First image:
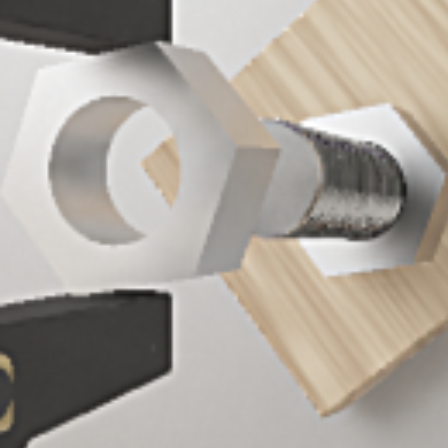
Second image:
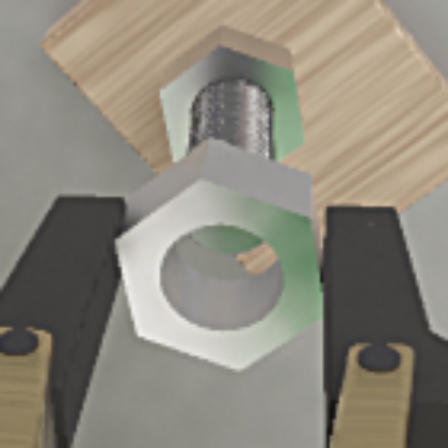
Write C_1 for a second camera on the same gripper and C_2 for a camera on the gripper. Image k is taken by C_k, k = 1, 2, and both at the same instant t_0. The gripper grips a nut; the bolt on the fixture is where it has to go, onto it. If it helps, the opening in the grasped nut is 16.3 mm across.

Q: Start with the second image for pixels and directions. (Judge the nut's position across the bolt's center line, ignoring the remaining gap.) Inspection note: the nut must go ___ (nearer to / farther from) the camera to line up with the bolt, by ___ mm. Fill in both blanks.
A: Farther from, 5.8 mm
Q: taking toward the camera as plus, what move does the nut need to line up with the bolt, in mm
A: -5.8 mm
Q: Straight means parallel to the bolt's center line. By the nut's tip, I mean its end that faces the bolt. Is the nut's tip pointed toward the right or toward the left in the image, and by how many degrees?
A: Toward the right, 3°
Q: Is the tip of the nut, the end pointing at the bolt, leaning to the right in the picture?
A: Yes
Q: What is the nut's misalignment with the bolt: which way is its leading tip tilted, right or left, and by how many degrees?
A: Right, 3 degrees
